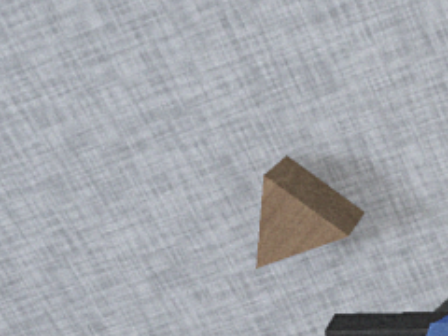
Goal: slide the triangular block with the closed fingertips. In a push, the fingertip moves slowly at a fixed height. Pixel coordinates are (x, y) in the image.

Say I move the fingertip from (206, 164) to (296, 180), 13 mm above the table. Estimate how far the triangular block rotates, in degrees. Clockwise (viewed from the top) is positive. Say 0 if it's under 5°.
44
